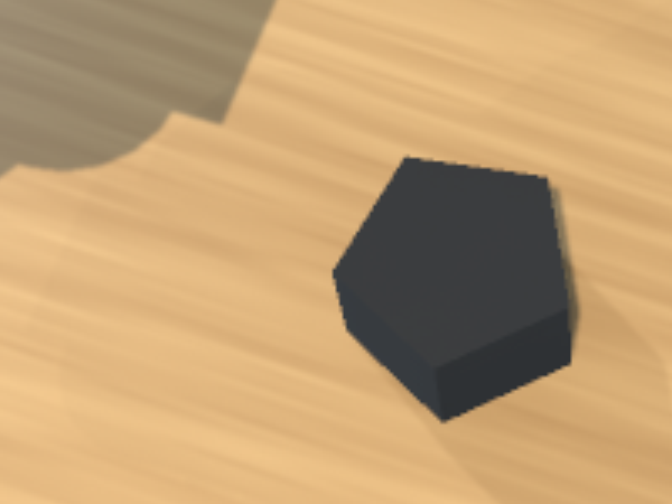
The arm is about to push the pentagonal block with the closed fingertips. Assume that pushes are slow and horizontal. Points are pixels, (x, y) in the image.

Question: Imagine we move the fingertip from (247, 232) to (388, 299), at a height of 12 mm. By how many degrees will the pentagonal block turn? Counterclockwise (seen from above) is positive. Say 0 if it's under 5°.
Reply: 19
